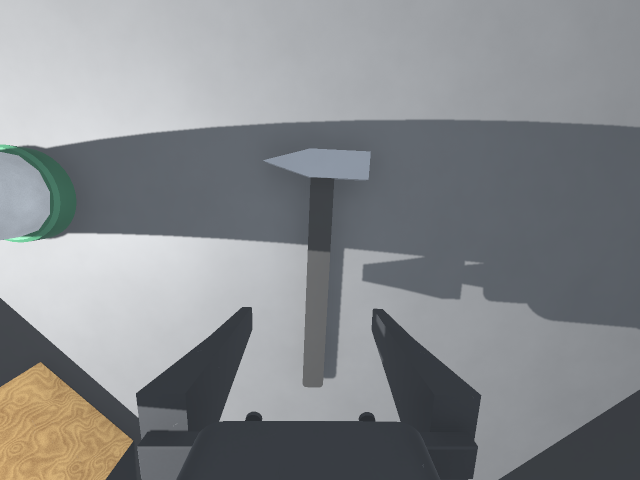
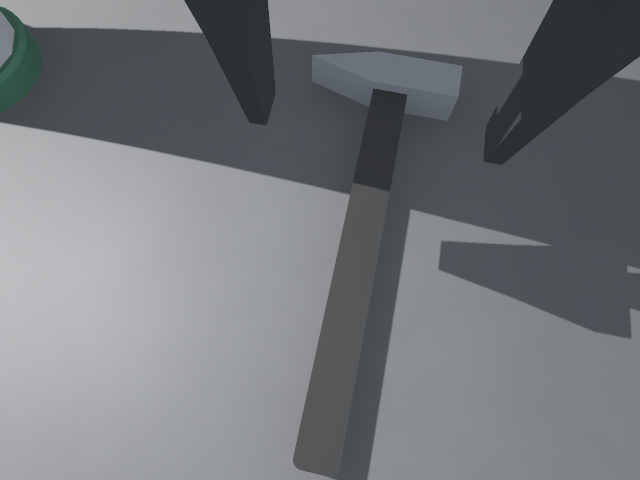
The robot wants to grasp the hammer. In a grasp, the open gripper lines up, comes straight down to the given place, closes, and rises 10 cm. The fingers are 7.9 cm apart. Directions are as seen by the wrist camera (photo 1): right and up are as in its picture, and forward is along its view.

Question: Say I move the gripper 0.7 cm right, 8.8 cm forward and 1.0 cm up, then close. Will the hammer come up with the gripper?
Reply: No
